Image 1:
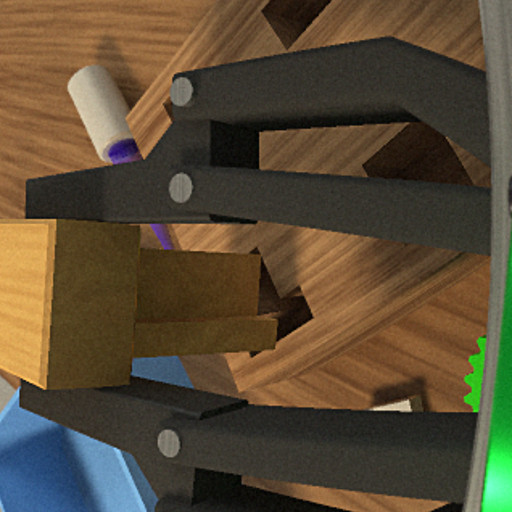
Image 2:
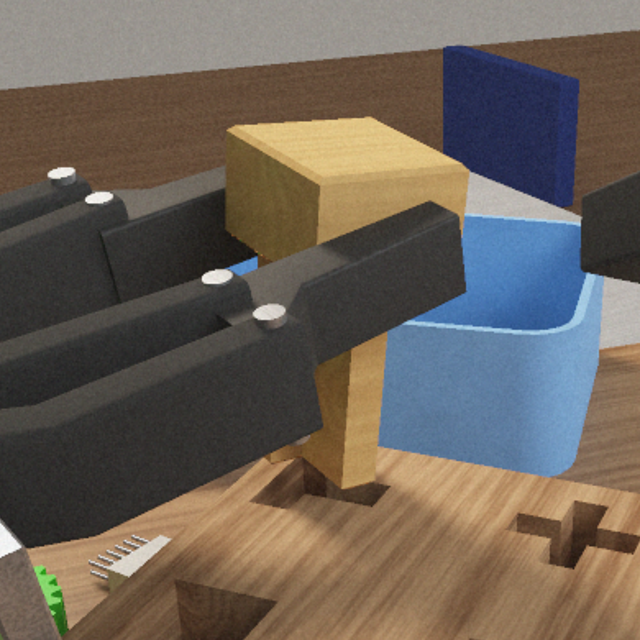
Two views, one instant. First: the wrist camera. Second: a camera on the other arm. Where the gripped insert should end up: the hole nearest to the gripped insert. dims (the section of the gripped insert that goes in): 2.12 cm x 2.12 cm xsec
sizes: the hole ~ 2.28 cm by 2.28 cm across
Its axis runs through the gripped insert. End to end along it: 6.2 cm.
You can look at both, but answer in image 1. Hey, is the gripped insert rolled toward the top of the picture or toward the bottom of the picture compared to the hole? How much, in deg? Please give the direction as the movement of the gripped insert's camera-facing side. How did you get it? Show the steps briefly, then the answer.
Across its tip, its midline runs from [247, 338] to [252, 258]
Matched to the hole, that would run from [262, 335] to [237, 263]
So it's rolled about 32° toward the bottom of the picture
Answer: down, 32°
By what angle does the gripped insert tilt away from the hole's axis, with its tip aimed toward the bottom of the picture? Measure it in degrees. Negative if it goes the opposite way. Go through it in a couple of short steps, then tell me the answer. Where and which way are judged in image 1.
Tip at [250, 298]
50 mm back along its center line: [67, 297]
If it were straight, that would be at [74, 321]
The difference has a component of 24.2 px toward the top of the picture
At about 5.1 px/mm, that's 24.2 / 5.1 = 4.7 mm
Its rear end leans asin(4.7 / 50) = 5° that way, so its tip points toward the bottom of the picture
Answer: 5
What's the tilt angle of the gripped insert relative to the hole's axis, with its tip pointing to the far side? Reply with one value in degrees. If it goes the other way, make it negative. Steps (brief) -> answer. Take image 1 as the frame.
Tip at [250, 298]
50 mm back along its center line: [67, 297]
If it were straight, that would be at [74, 321]
The difference has a component of 6.5 px to the far side
At about 2.74 px/mm, that's 6.5 / 2.74 = 2.4 mm
Its rear end leans asin(2.4 / 50) = 3° that way, so its tip points to the near side
Answer: -3
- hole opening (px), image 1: [263, 296]
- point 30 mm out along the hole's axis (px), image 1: [171, 309]
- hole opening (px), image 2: [328, 486]
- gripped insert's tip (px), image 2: [327, 464]
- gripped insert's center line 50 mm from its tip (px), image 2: [343, 214]
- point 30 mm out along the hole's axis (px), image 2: [321, 343]
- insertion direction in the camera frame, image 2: [-0.04, 0.86, 0.51]
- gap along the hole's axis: 4.7 mm
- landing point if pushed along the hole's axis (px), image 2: [328, 485]
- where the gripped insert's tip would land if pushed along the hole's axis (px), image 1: [262, 296]
